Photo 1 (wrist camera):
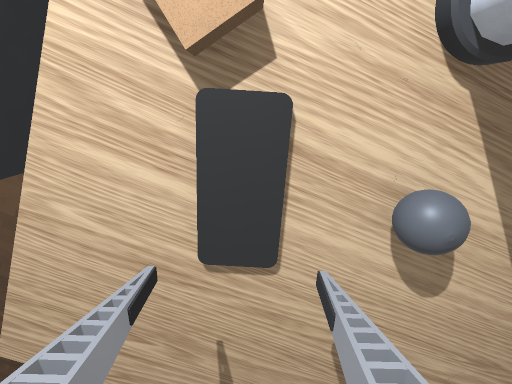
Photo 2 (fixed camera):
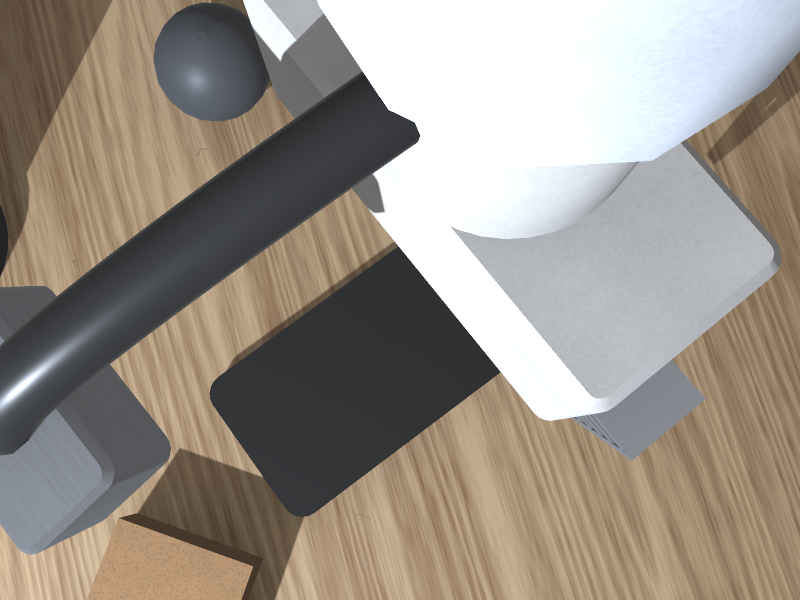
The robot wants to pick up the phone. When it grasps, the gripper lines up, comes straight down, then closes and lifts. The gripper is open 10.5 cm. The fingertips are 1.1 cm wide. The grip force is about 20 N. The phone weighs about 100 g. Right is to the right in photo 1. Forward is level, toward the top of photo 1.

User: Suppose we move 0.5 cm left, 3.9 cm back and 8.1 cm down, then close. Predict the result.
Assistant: It's held firmly, and lifts cleanly.

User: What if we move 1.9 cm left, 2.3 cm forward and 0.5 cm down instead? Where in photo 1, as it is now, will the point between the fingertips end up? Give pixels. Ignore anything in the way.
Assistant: (207, 241)

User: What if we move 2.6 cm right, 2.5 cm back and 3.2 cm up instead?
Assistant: (279, 347)

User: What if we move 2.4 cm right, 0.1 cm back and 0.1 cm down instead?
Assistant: (274, 276)

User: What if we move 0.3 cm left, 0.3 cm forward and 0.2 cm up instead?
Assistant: (231, 273)
